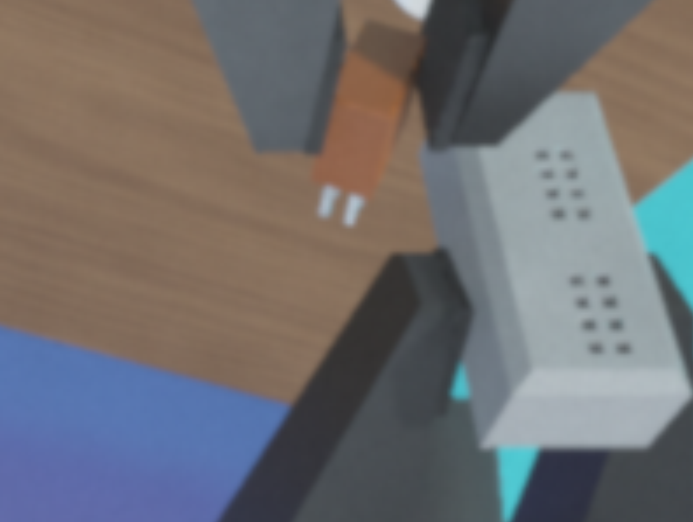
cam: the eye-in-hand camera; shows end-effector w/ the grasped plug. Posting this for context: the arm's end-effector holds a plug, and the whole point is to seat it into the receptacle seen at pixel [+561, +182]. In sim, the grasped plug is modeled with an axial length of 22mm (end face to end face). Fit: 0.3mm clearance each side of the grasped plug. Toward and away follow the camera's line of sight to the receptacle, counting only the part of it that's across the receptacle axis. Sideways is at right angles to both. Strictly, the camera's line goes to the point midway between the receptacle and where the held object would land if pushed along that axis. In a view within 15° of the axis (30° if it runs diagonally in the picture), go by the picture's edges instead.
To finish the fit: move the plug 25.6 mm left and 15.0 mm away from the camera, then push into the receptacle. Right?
No. That move goes the wrong way. Tilt the plug's rear end 3 degrees right, pivoting on its leading end. Turn it 26 degrees counterclockwise, as seen from its rear end. Shift the plug 25.6 mm right and 15.0 mm away from the camera. Then guide it straight in.
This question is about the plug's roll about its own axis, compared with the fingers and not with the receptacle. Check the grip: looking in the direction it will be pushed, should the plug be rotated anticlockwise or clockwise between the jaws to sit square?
It should be rotated anticlockwise between the jaws.
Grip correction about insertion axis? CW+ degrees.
-26°
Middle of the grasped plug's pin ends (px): (350, 189)
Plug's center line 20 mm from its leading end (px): (375, 79)
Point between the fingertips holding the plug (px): (367, 106)
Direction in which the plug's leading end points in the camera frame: [0.00, 0.53, 0.85]
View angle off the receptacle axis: 45 degrees
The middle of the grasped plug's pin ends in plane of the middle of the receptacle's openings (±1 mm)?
Yes
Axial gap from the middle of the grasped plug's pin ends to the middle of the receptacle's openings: 0.6 mm
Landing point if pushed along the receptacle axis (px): (349, 192)
